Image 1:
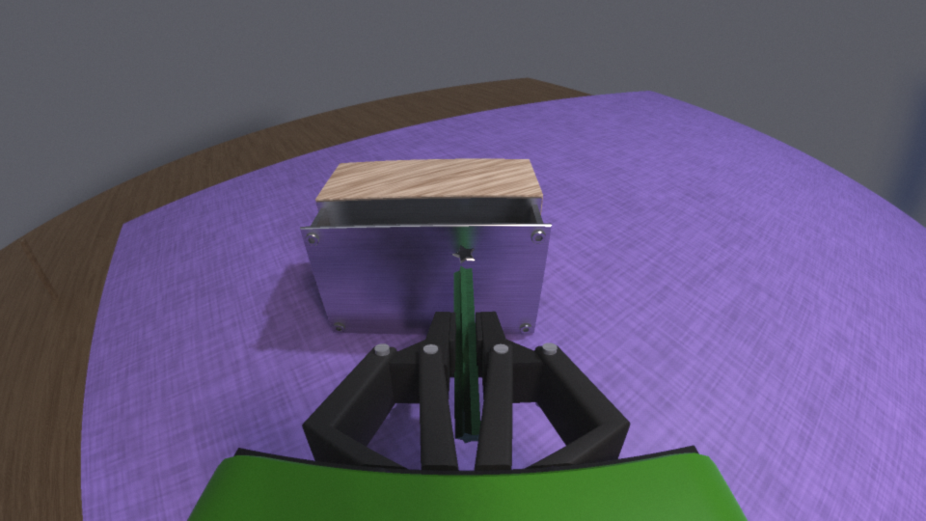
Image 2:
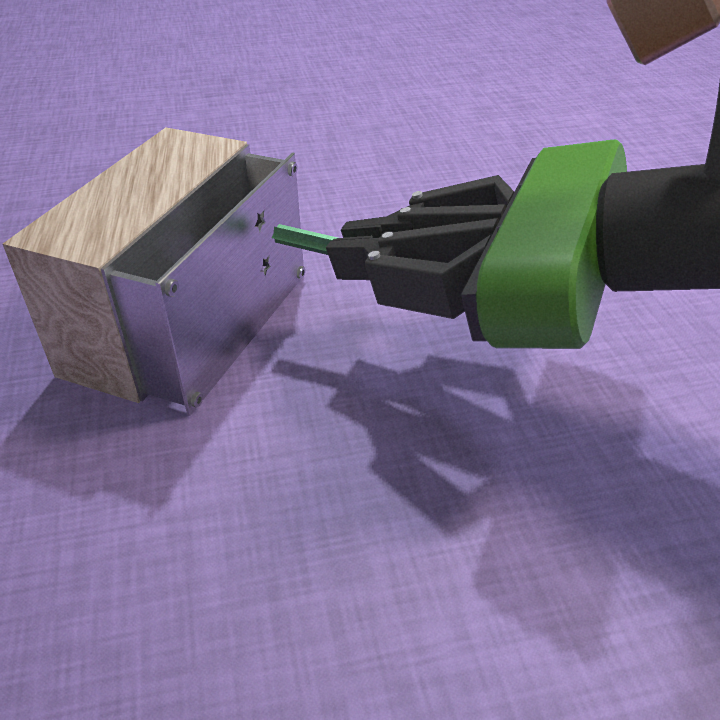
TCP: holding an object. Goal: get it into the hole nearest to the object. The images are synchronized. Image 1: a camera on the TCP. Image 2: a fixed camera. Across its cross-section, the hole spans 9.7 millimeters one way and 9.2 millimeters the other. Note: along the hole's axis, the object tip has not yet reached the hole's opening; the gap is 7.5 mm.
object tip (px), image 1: x=463, y=272
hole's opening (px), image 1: x=464, y=254
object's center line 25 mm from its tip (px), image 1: x=465, y=314
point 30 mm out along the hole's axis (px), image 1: x=464, y=300
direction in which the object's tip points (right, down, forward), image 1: [-0.02, -0.64, 0.77]
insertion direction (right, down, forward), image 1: [0.00, -0.61, 0.79]
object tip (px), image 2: x=275, y=233
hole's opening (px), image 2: x=260, y=220
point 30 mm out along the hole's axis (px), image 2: x=320, y=233
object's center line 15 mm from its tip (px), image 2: x=305, y=240
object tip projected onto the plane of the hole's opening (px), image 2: x=261, y=229
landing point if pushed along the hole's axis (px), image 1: x=463, y=262
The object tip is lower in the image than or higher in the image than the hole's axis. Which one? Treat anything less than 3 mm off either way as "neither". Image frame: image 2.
lower
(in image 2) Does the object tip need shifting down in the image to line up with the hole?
no
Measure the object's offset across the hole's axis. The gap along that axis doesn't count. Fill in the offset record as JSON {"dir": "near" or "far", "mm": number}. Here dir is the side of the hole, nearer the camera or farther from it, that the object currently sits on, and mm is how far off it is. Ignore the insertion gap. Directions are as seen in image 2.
{"dir": "far", "mm": 2.3}
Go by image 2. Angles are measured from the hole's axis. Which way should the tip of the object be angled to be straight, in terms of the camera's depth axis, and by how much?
Away from the camera, 2°
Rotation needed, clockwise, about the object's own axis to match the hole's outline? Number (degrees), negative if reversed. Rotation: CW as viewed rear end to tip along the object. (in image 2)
0
